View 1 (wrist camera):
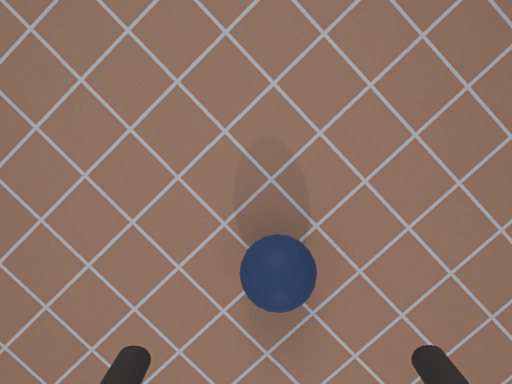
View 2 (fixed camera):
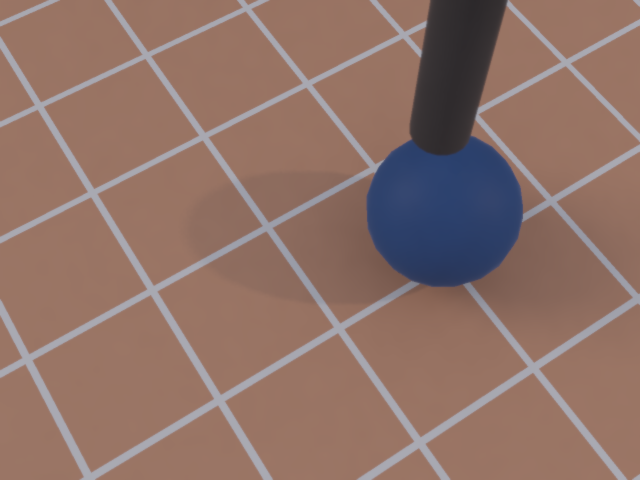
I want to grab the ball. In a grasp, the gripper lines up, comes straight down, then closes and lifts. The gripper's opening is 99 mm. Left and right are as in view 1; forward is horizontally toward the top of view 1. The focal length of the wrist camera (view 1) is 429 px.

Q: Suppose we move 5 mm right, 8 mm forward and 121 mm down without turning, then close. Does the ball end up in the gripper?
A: No

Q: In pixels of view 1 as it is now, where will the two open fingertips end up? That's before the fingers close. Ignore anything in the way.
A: (205, 250) and (356, 249)

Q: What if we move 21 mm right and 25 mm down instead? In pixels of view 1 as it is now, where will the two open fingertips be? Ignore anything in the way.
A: (213, 328) and (439, 328)

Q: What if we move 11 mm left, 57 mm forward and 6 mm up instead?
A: (111, 215) and (394, 214)
